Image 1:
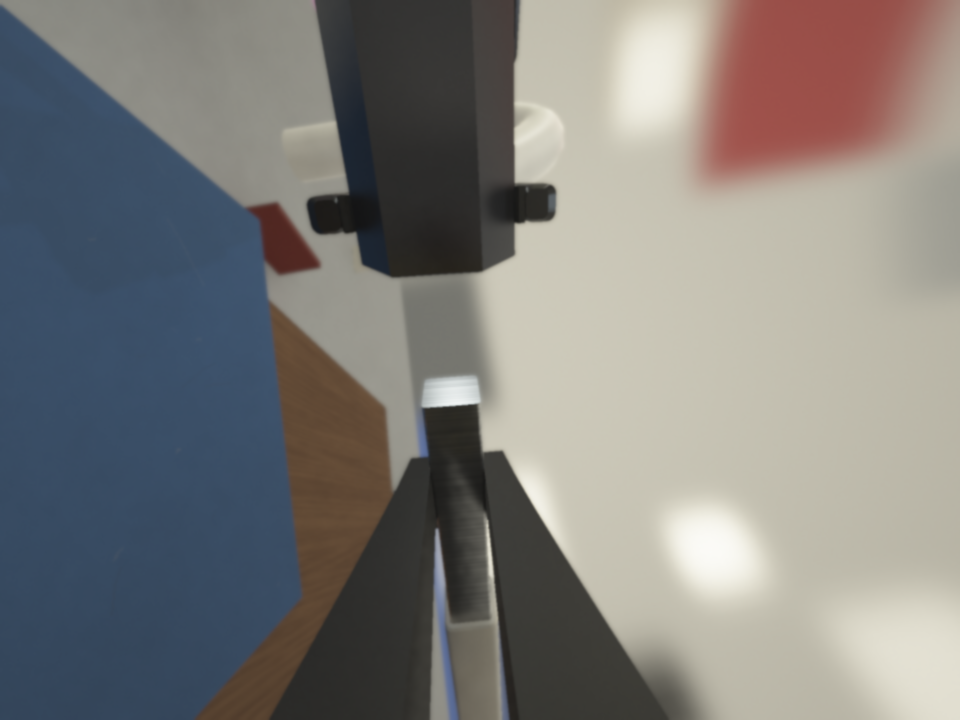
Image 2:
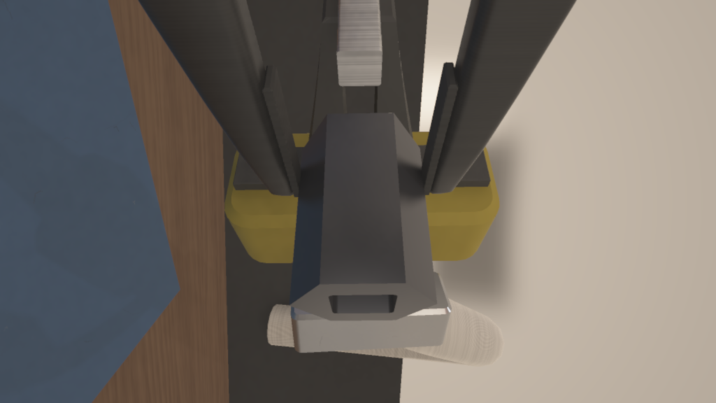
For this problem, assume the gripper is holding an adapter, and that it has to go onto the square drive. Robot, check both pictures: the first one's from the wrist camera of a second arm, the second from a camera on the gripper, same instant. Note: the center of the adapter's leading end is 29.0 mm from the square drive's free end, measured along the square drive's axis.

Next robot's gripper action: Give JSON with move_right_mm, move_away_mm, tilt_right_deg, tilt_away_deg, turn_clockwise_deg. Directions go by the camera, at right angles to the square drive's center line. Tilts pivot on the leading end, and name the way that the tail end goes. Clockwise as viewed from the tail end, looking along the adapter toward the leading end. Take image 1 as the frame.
{"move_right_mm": 0.0, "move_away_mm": 0.0, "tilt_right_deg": 0, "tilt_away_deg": 0, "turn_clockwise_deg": 0}
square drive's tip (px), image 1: (451, 390)
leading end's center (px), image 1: (439, 261)
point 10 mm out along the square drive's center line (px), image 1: (447, 350)
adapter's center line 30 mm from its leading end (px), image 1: (421, 71)
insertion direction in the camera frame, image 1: [0.05, 0.91, 0.41]
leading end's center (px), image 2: (360, 148)
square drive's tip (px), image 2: (359, 69)
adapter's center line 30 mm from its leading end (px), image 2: (362, 259)
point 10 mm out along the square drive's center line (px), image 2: (360, 94)
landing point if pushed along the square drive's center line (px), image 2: (359, 69)
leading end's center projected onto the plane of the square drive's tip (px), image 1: (451, 390)
